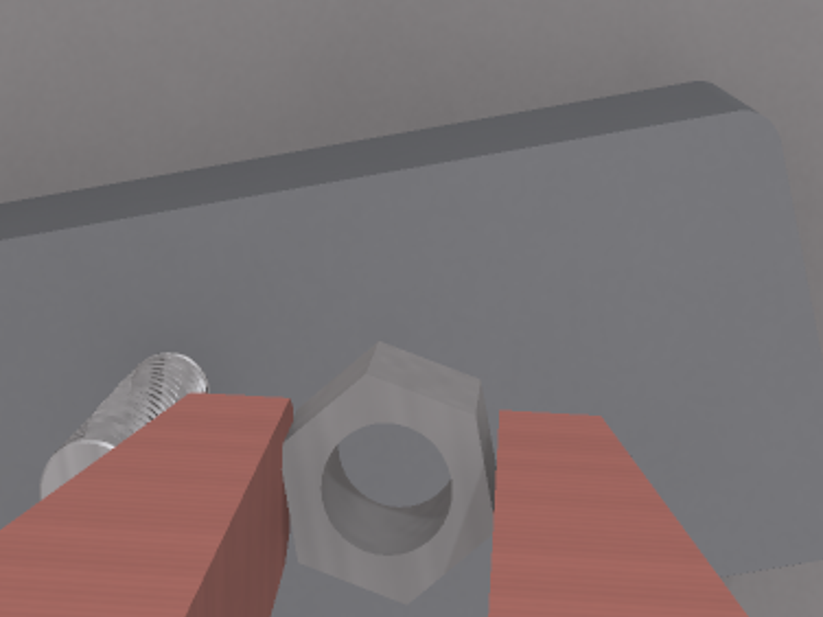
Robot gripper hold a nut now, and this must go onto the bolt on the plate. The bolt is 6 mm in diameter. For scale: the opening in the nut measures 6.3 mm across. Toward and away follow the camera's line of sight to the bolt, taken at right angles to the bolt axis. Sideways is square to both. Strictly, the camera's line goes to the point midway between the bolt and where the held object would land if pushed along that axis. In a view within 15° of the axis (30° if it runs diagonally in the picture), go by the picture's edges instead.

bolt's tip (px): (88, 492)
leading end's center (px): (398, 445)
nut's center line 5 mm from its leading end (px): (386, 488)
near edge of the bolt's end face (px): (113, 447)
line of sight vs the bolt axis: 27°
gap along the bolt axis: 7.1 mm
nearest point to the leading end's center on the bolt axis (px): (43, 546)
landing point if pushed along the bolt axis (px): (410, 400)
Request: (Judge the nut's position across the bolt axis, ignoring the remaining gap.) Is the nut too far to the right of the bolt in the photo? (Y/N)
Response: Y
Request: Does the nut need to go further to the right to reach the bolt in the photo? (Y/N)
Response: N
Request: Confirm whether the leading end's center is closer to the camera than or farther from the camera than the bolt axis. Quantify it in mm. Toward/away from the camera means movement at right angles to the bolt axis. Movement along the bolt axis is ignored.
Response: closer, 13.7 mm
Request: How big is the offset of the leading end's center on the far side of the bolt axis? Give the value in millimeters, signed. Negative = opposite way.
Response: -13.7
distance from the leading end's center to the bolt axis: 19.2 mm
